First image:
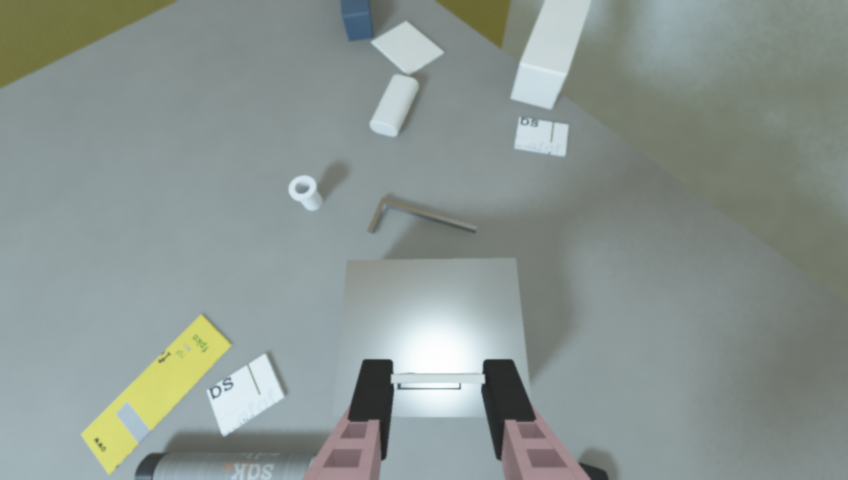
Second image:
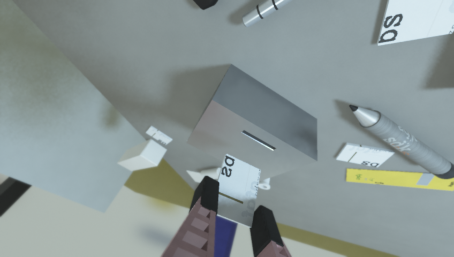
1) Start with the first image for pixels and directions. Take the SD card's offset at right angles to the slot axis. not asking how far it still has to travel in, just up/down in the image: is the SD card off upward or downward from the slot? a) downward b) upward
b
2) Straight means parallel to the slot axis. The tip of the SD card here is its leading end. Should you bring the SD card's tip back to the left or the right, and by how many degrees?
The left, 3°
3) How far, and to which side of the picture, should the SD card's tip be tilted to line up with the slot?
3° to the left
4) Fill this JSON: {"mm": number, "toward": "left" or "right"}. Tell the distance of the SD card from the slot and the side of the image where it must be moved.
{"mm": 4.9, "toward": "left"}
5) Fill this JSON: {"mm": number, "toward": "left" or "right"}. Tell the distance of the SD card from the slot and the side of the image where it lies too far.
{"mm": 4.9, "toward": "right"}
